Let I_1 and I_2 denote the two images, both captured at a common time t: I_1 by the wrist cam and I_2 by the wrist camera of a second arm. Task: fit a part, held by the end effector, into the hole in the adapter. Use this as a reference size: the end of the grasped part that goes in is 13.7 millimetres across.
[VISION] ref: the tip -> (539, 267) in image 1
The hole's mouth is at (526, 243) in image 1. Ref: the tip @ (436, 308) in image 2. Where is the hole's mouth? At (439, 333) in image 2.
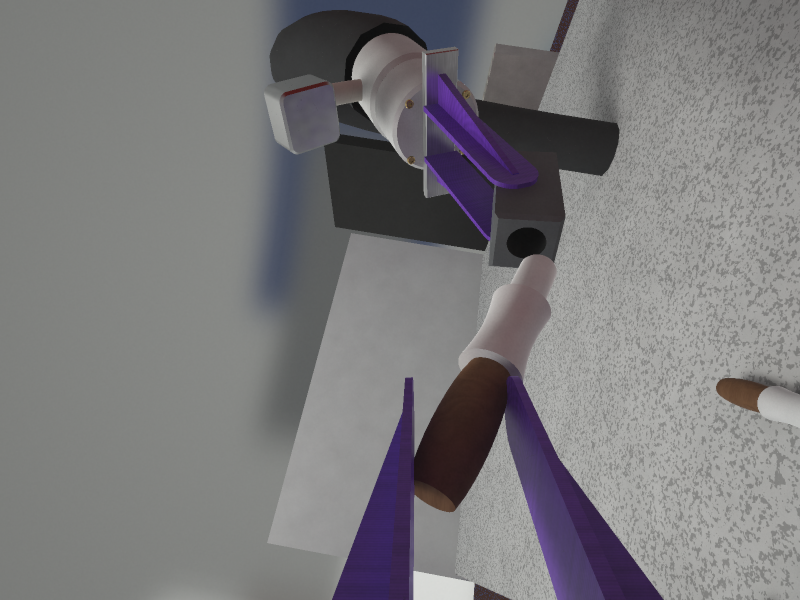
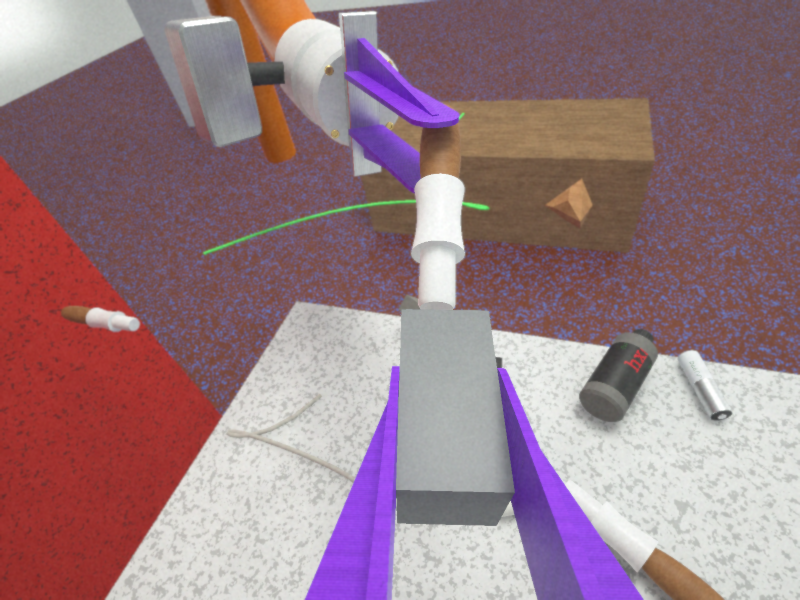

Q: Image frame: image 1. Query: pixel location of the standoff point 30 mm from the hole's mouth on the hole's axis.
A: (527, 293)

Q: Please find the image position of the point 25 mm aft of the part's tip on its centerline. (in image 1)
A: (518, 311)

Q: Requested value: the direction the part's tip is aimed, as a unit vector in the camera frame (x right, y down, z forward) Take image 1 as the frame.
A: [0.48, -0.65, 0.59]

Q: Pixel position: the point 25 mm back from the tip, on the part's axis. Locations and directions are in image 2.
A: (437, 249)

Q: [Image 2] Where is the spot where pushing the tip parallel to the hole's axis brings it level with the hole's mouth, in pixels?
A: (437, 341)

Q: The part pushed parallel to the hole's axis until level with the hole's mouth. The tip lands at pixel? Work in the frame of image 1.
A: (538, 243)

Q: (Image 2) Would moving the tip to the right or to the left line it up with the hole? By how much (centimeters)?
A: 0.06 cm right

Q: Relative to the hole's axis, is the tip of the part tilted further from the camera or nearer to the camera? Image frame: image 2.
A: Further

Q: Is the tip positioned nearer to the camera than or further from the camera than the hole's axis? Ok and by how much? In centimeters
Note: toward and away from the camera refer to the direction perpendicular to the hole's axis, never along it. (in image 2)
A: 0.45 cm further

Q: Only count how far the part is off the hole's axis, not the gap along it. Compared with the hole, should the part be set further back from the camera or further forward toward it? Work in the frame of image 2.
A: Further forward

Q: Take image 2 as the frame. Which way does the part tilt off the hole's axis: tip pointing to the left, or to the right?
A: Left

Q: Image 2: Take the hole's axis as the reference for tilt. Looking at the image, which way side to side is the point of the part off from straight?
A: Left

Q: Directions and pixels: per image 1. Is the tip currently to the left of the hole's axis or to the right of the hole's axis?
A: Right

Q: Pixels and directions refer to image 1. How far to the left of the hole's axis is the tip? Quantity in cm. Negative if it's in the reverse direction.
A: -0.45
